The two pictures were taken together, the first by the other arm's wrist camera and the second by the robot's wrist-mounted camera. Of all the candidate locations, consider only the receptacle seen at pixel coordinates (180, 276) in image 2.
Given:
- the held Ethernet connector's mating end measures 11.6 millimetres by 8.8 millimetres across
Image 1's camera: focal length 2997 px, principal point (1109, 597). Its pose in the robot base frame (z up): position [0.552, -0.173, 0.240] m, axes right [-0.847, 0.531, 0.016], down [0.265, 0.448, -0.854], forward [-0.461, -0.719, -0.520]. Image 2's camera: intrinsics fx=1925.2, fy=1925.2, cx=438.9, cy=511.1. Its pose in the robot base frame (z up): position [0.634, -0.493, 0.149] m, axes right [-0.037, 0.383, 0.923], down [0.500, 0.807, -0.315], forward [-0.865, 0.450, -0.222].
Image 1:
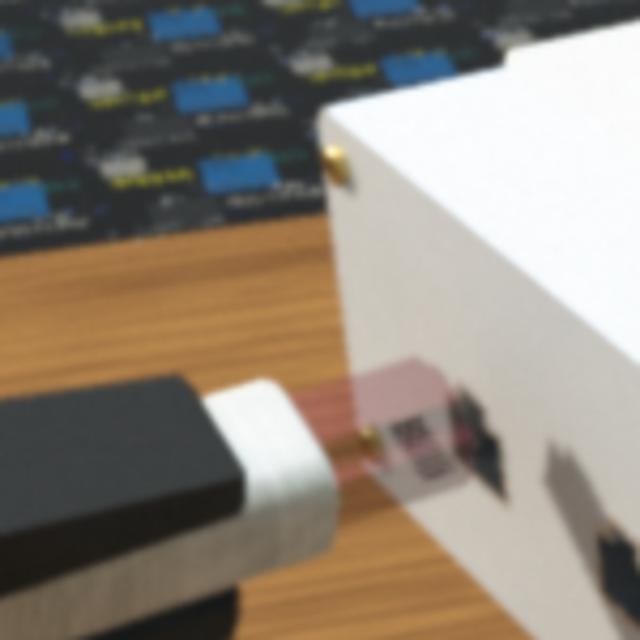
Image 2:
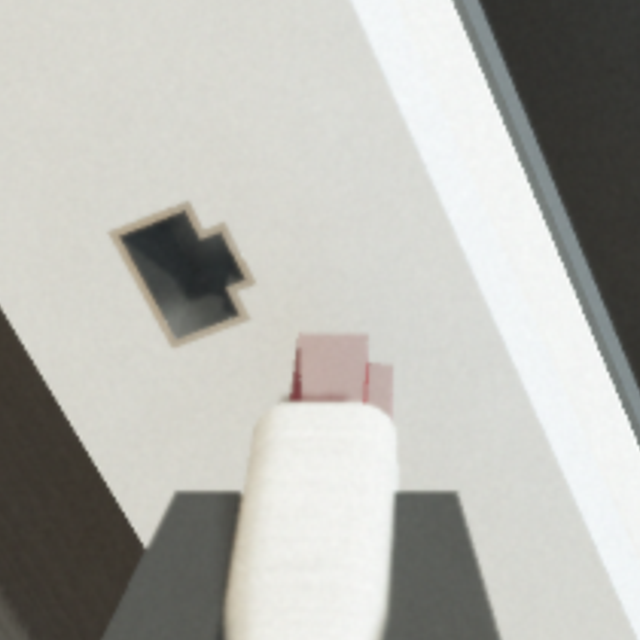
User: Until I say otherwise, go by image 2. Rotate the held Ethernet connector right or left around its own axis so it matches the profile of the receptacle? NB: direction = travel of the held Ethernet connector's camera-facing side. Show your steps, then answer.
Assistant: Across its tip, its midline runs from (289, 383) to (381, 384)
Matched to the receptacle, that would run from (294, 398) to (377, 369)
So it's rolled about 23° right
Final answer: left
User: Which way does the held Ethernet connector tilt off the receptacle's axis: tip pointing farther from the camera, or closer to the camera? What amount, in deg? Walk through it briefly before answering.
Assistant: If it were straight, the held Ethernet connector would be seen about 29° from end-on
It's seen about 32° from end-on
Its rear end leans 32 - 29 = 3° farther from the camera, so its tip points closer to the camera
Final answer: closer, 3°
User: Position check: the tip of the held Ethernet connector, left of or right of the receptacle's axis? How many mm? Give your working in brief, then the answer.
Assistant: Tip at (335, 384), receptacle at (180, 276)
Gap along the axis ≈ 8.1 mm
Pushed straight in, it lands at (340, 344)
Its miss has a component of 170.8 px right
Scale that way ≈ 10.22 px/mm
Offset = 170.8 / 10.22 = 16.7 mm
Final answer: right, 16.7 mm
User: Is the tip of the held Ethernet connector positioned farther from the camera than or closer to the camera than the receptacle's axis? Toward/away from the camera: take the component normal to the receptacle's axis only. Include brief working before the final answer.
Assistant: Image 2: tip at (335, 384), receptacle at (180, 276)
Image 1: tip at (445, 419), receptacle at (477, 448)
Let g be the gap along the axis, d the offset away from image 2's camera, and s the offset to the right in image 2
s ≈ 16.7 mm
In image 2 it looks 5.5 mm out along the axis: 0.46 g + 0.88 d - 0.08 s = 5.5
In image 1 it looks 2.1 mm out along the axis: 0.94 g - 0.14 d - 0.3 s = 2.1
Solving: g = 8.1 mm, d = 3.5 mm
Final answer: farther
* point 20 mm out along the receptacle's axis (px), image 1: (292, 501)
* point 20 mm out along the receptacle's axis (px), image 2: (151, 375)
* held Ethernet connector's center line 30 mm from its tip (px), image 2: (316, 575)
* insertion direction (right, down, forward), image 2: [0.02, -0.54, 0.84]
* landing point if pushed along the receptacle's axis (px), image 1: (522, 397)
